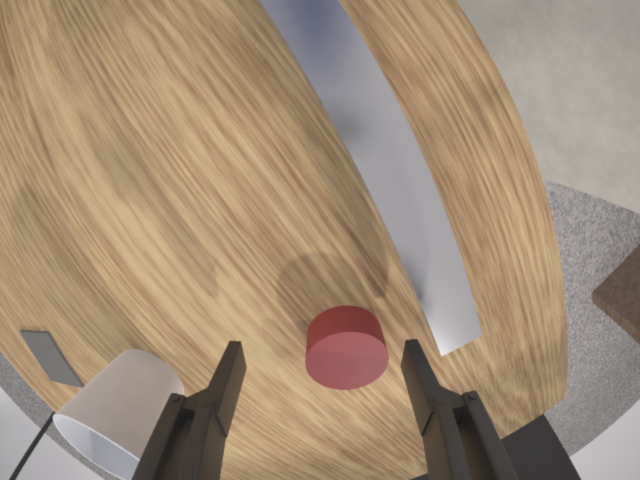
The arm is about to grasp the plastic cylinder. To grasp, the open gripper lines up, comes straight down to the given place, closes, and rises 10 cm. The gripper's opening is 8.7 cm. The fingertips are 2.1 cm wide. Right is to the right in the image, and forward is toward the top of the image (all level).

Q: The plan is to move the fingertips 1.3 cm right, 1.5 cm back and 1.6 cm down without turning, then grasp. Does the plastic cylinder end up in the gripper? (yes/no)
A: yes

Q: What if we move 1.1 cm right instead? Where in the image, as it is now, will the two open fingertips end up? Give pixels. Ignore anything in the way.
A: (264, 356) and (422, 352)

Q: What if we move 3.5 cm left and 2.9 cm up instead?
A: (169, 385) and (343, 397)
